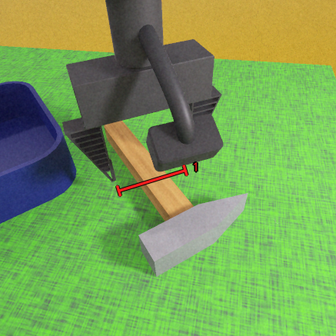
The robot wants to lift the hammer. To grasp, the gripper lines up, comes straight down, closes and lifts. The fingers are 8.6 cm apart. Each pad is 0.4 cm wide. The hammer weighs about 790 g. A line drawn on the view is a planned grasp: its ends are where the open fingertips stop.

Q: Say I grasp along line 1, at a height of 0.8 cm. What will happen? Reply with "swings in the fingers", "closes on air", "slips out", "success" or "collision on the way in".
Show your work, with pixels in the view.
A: Open fingertips: [118, 190] and [185, 170]
Way in: clear.
The fingers overlap it by 1.5 cm from their tips.
Width at the pads: 2.8 cm
Once gripped, the pads press on it about 10° from head-on.
Weight: about 790 g
Center of mass: [184, 225], 7.8 cm horizontally from the middle of where it's gripped
That's more twist than the pads can resist.
Answer: swings in the fingers
